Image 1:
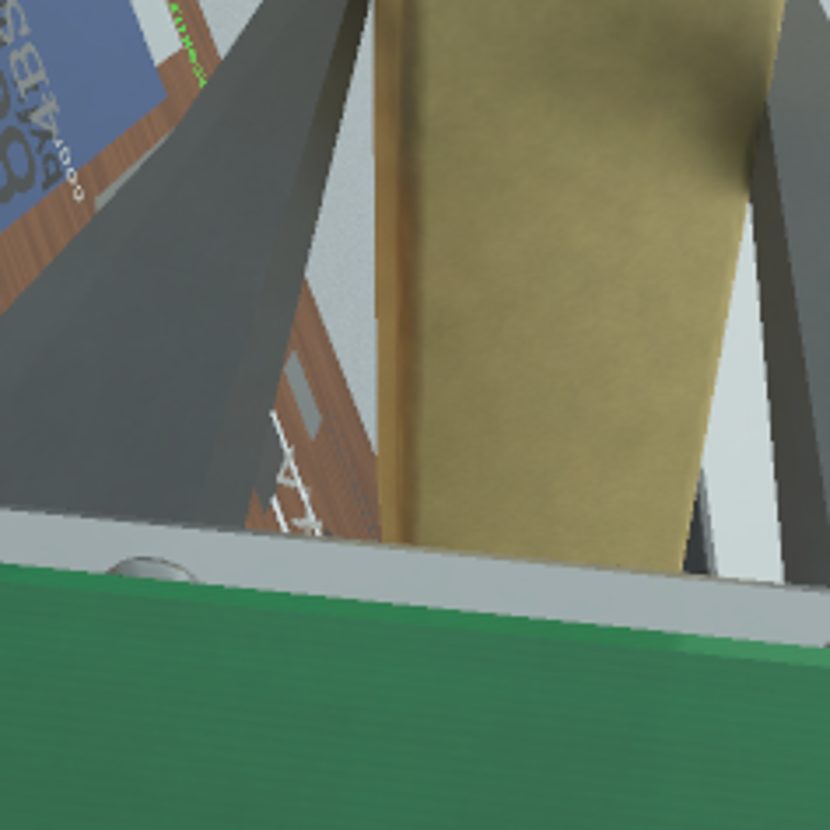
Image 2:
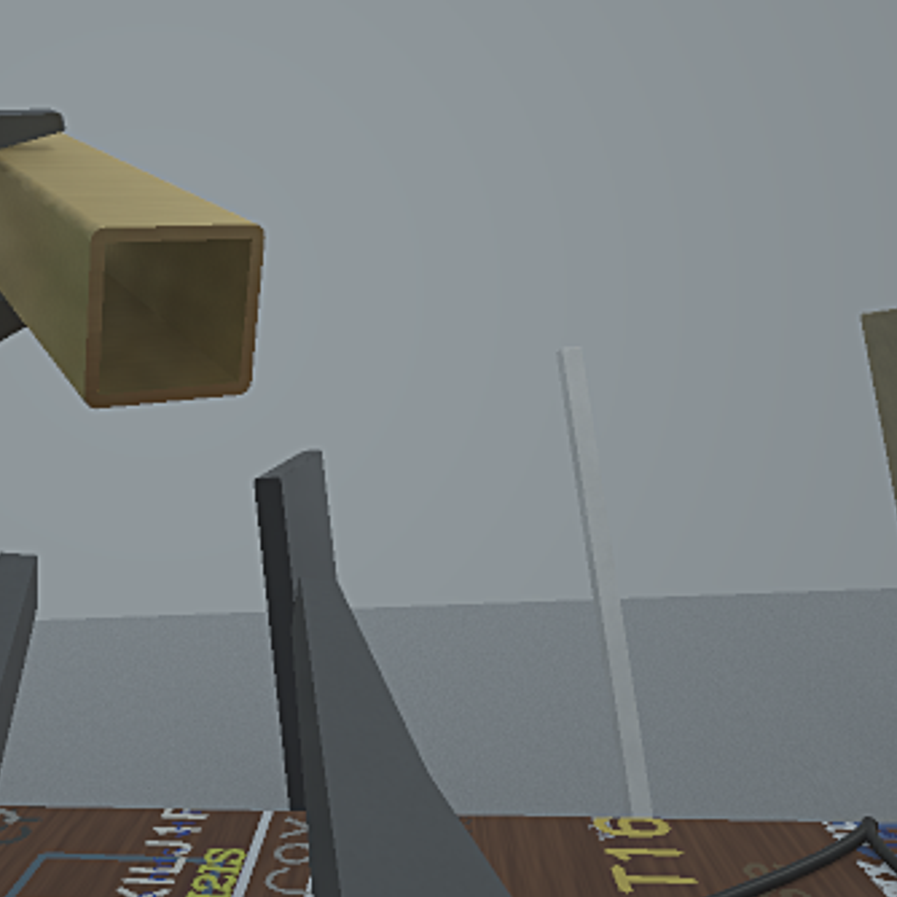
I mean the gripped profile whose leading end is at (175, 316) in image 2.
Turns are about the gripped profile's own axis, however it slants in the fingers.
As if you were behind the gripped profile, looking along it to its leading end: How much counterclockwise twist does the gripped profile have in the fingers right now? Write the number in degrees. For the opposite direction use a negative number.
15.4
